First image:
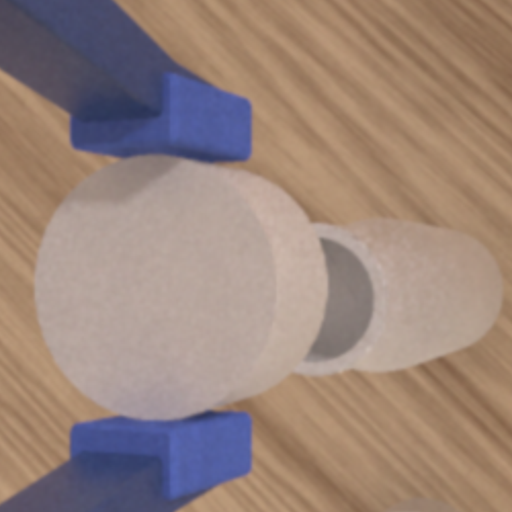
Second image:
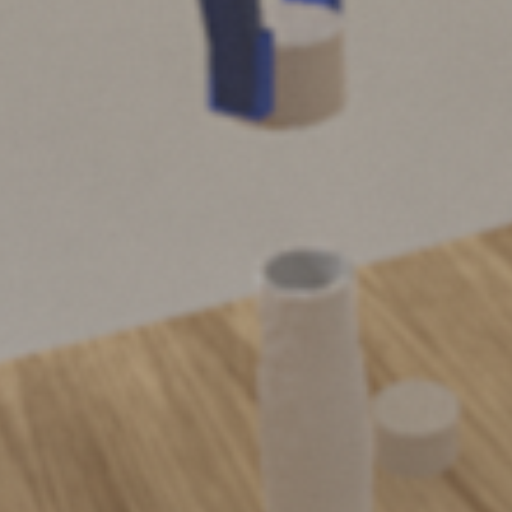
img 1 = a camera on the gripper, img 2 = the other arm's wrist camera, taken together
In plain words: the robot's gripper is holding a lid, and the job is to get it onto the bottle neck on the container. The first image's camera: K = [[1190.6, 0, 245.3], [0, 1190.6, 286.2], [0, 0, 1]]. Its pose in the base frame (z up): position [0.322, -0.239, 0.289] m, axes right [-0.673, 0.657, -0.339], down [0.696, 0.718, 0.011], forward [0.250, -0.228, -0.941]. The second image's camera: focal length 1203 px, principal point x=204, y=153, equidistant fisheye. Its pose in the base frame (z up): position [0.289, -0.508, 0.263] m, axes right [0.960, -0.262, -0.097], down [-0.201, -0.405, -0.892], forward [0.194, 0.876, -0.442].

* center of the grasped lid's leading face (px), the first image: x=215, y=284
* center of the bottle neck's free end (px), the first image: x=313, y=299
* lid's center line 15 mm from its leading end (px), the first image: x=164, y=287
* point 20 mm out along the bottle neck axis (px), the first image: x=272, y=302
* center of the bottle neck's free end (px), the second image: x=304, y=269
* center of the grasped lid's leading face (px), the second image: x=283, y=102
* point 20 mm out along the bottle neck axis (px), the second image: x=299, y=196
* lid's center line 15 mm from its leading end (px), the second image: x=279, y=39
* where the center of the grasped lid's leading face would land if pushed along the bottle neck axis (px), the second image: x=295, y=274
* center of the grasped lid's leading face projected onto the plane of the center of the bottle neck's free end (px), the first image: x=319, y=281
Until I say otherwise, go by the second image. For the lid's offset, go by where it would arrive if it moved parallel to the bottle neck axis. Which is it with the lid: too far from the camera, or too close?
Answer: Too close to the camera, 2.0 mm.
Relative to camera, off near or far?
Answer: Near
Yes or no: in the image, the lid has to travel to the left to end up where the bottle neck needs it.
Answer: No
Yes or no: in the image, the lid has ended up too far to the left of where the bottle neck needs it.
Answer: Yes
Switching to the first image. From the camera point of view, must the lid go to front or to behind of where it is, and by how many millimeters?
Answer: To behind, 1.3 mm
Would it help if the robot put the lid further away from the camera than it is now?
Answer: Yes
